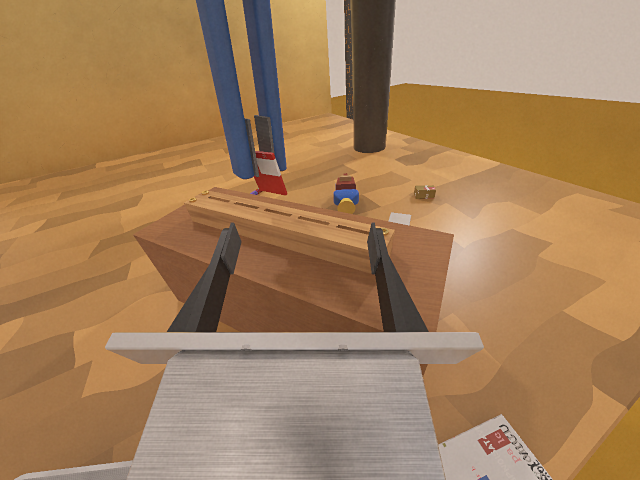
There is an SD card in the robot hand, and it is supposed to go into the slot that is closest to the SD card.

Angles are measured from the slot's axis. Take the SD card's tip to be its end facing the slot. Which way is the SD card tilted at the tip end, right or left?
Right
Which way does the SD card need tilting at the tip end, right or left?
Left
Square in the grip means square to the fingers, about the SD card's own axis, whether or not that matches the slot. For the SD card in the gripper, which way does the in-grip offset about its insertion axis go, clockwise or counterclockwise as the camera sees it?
counterclockwise
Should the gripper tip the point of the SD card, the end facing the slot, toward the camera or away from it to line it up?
Toward the camera
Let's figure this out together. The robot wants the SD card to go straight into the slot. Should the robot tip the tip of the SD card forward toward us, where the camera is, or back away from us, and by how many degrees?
Forward toward us, 8 degrees.
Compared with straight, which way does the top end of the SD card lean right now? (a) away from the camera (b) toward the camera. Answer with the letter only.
b
